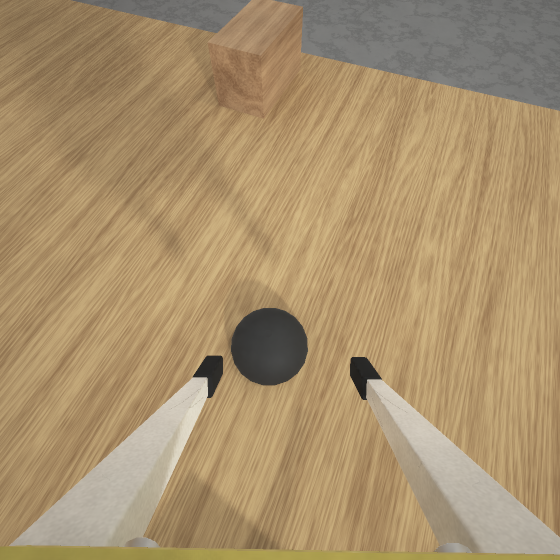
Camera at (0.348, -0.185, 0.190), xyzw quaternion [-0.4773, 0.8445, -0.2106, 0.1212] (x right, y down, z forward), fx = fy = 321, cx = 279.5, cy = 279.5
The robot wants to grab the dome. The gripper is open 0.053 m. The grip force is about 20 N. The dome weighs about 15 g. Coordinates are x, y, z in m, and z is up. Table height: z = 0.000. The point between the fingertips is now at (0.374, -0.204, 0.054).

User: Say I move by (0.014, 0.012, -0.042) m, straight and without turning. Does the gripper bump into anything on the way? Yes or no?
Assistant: No

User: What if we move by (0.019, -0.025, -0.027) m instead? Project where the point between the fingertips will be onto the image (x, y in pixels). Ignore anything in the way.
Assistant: (307, 323)

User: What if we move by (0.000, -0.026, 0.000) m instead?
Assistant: (336, 334)

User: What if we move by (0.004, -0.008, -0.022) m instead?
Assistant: (295, 361)

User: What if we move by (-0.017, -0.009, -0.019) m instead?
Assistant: (322, 398)
